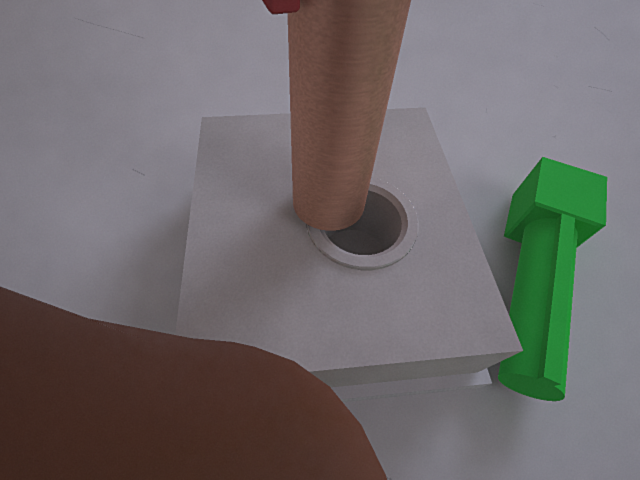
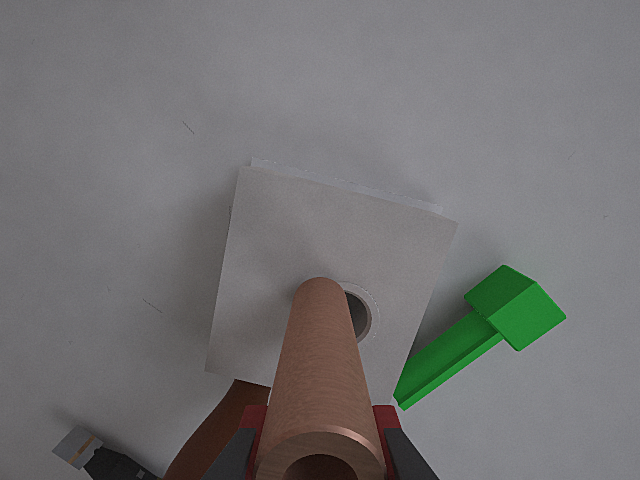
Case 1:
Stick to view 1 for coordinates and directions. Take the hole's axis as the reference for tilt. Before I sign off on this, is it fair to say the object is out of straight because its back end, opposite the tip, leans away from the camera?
Yes
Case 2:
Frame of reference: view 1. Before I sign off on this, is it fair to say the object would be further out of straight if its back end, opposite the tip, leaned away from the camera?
Yes
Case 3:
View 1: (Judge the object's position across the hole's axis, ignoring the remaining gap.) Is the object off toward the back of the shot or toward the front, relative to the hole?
Toward the back
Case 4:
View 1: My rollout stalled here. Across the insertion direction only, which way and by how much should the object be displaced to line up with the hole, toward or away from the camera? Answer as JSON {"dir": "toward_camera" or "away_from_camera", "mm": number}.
{"dir": "toward_camera", "mm": 3.6}
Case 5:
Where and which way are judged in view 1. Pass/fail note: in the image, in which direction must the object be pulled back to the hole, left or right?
Right
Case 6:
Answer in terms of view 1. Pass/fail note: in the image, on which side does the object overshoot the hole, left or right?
Left
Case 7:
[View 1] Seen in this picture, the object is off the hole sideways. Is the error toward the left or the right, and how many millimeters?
Toward the left, 11.7 mm
